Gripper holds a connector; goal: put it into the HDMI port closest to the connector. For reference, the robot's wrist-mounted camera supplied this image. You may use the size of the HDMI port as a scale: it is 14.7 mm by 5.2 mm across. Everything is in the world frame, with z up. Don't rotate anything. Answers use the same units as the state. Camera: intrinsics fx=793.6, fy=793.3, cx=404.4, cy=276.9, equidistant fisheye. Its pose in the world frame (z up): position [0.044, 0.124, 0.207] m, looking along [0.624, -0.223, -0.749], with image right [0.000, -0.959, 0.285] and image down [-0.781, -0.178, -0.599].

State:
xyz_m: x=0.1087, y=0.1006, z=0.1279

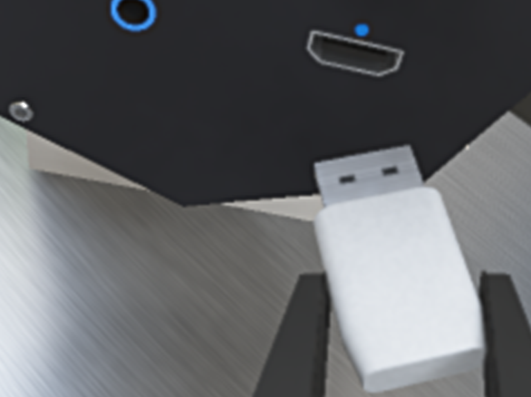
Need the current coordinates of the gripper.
x=0.1087, y=0.1006, z=0.1279

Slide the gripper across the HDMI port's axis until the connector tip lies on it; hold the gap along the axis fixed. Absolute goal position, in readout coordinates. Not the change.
x=0.1087, y=0.1034, z=0.1292
